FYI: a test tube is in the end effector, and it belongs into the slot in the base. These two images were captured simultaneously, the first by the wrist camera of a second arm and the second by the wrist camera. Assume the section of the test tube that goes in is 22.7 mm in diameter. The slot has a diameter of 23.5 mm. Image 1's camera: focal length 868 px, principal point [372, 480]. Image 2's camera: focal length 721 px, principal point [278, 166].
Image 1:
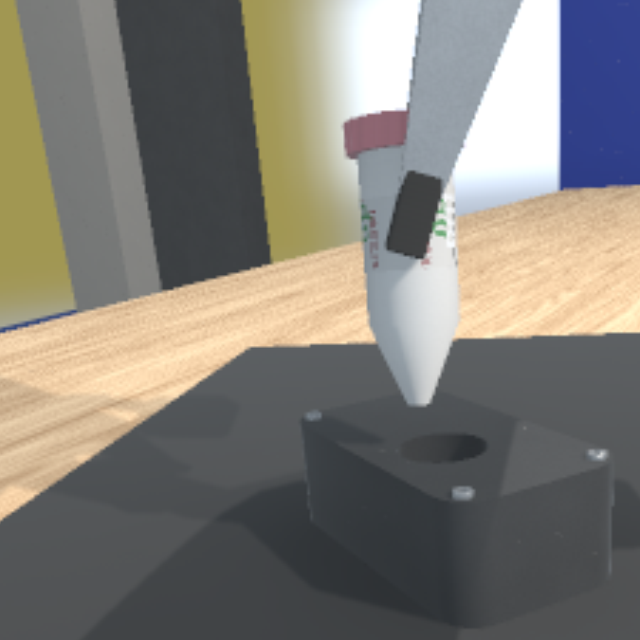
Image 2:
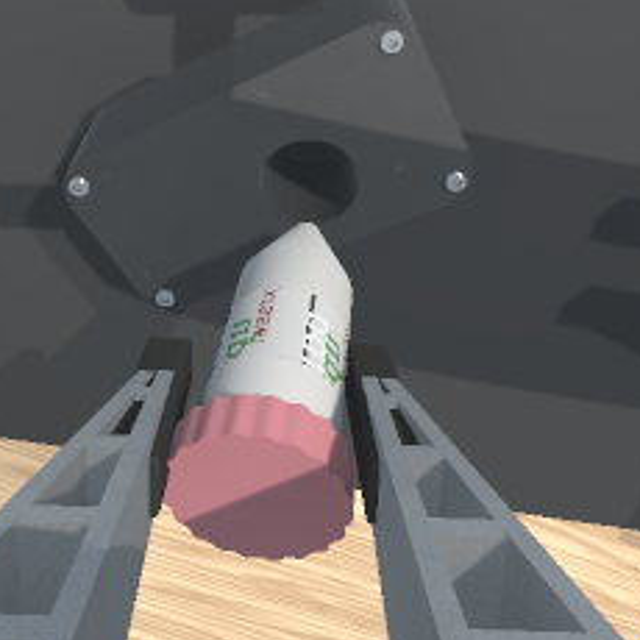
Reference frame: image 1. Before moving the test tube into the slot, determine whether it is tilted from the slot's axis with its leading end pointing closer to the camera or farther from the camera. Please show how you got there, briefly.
If it were straight, the test tube would be seen about 74° from end-on
It's seen about 82° from end-on
Its back end leans 82 - 74 = 8° farther from the camera, so its leading end points closer to the camera
So: closer

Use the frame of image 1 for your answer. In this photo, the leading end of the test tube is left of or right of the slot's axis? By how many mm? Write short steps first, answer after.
Leading end at [418, 403], slot at [442, 447]
Gap along the axis ≈ 11.9 mm
Pushed straight in, it lands at [421, 448]
Its miss has a component of 21.2 px left
Scale that way ≈ 3.89 px/mm
Offset = 21.2 / 3.89 = 5.4 mm
So: 5.4 mm left

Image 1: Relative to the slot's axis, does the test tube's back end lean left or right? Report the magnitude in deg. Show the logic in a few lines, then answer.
Leading end at [418, 403]
50 mm back along its center line: [407, 197]
If it were straight, that would be at [405, 197]
The difference has a component of 0.9 px right
At about 4.24 px/mm, that's 0.9 / 4.24 = 0.2 mm
Its back end leans asin(0.2 / 50) = 0° that way
So: 0 deg
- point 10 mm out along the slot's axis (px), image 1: [440, 410]
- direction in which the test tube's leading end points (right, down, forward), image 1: [0.07, 0.97, 0.23]
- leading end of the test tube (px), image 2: [306, 232]
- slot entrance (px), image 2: [308, 183]
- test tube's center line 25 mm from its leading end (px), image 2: [292, 306]
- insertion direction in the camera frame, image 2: [0.01, -0.51, 0.86]
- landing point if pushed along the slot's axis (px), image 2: [305, 202]

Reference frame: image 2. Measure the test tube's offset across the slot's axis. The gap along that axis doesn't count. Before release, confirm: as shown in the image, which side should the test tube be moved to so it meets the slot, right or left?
Right

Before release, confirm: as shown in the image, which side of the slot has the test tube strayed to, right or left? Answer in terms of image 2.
Left

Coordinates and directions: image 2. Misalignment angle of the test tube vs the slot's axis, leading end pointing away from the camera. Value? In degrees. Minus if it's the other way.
+1

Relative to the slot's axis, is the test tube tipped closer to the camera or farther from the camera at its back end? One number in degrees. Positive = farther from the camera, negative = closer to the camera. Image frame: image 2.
-1
